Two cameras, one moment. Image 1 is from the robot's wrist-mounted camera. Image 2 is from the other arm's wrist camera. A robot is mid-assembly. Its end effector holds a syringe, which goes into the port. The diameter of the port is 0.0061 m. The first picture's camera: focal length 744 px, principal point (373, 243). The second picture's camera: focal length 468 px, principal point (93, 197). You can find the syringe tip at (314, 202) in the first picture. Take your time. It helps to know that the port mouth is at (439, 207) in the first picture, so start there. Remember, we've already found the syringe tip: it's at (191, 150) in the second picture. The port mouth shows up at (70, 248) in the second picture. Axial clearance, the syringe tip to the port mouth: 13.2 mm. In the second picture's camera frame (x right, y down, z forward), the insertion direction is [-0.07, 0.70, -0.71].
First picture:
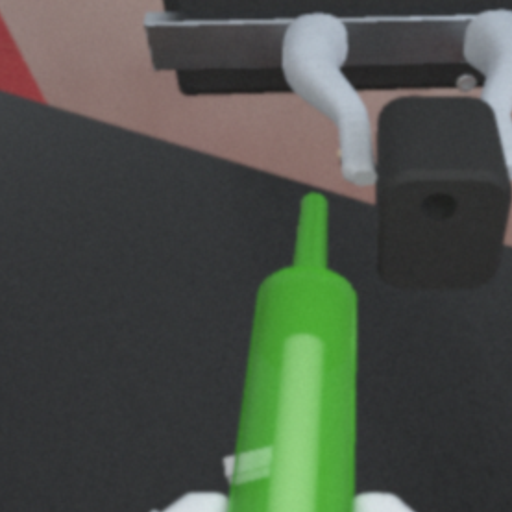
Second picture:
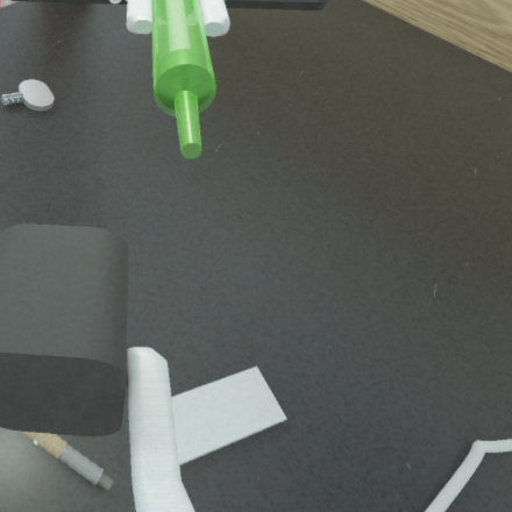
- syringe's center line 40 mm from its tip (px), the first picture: (295, 452)
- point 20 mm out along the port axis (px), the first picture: (449, 295)
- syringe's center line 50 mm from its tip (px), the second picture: (176, 23)
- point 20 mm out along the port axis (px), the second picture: (81, 171)
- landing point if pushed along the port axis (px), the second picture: (197, 205)
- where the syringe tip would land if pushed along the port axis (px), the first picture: (318, 147)
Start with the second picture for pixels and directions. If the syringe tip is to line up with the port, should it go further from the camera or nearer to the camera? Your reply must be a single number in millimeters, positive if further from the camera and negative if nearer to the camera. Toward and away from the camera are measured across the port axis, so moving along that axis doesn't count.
11.2
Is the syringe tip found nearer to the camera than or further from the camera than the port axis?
nearer
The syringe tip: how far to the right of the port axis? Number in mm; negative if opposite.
20.3
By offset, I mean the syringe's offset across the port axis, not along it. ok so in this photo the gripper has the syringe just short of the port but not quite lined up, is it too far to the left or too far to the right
too far to the right
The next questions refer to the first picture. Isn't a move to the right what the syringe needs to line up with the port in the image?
Yes
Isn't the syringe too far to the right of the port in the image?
No
